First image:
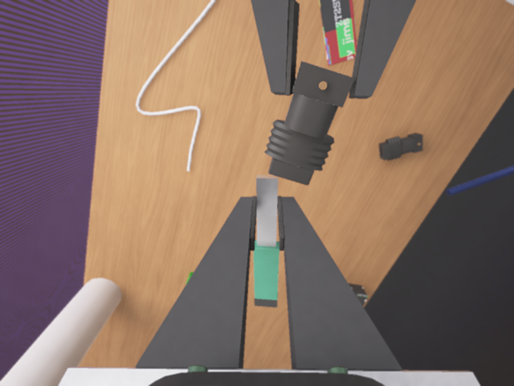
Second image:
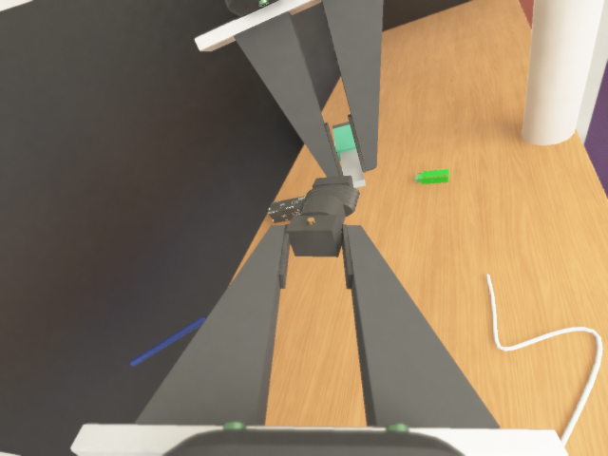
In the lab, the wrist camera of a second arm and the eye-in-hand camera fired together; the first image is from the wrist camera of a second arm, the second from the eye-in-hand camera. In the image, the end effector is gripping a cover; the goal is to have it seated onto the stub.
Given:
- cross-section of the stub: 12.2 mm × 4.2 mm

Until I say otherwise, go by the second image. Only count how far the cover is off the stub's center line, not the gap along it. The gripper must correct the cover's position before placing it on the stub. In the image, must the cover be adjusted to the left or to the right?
To the right
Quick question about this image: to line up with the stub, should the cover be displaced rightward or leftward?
It should be displaced rightward.
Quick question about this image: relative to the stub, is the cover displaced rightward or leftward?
It's displaced leftward.
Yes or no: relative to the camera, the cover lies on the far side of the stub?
No
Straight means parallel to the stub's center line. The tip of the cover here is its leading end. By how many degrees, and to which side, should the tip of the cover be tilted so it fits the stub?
15° to the left
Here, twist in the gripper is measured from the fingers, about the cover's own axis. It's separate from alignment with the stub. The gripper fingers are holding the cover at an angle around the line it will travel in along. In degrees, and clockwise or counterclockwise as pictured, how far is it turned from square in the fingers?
13 degrees, counterclockwise
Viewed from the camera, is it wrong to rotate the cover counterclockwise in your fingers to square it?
Yes
